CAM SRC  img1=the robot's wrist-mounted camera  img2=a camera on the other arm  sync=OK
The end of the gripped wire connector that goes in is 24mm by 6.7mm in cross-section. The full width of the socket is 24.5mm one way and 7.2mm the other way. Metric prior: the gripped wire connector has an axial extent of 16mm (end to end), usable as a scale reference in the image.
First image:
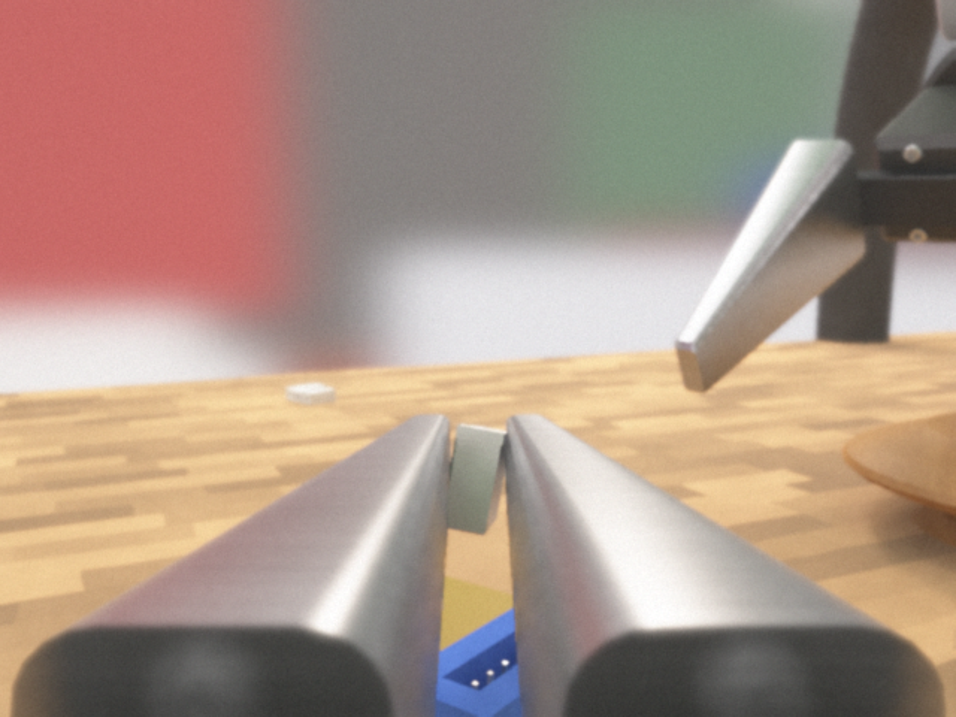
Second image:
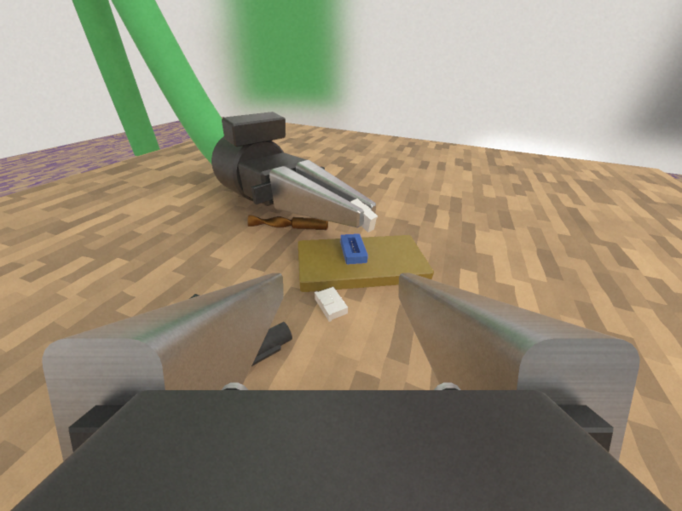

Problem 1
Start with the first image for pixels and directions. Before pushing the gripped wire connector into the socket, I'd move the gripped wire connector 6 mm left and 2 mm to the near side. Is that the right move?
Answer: No. That move goes the wrong way. Swing the gripped wire connector's tail end 10° left and 12° to the near side, pivoting on its bottom. Twist it 30° clockwise, as seen from its tail end. Move the gripped wire connector 6 mm right and 2 mm to the near side. Then push it straight in.
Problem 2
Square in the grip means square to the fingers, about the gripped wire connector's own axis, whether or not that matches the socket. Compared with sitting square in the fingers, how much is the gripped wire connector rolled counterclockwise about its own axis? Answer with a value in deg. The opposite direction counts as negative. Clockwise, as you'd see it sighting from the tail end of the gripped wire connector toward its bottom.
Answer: -6
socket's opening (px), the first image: (505, 654)
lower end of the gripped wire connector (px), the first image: (471, 523)
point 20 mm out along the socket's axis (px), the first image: (505, 538)
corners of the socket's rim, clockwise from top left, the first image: (441, 677), (527, 622), (562, 633), (478, 691)
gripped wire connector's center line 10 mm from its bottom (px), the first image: (482, 464)
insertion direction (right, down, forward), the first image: [0.00, 0.99, 0.13]
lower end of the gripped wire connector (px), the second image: (361, 222)
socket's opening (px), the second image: (353, 244)
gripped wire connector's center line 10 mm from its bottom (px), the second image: (363, 214)
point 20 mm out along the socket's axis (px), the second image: (355, 225)
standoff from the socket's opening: 22 mm
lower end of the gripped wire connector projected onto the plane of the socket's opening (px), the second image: (359, 243)
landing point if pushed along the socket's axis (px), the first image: (471, 647)
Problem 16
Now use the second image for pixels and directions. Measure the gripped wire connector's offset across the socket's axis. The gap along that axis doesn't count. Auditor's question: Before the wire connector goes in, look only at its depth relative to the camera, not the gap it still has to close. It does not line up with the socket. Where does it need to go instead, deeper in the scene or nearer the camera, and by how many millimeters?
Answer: Nearer the camera, 3 mm
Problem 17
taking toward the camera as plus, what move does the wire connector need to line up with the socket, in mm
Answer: +3 mm
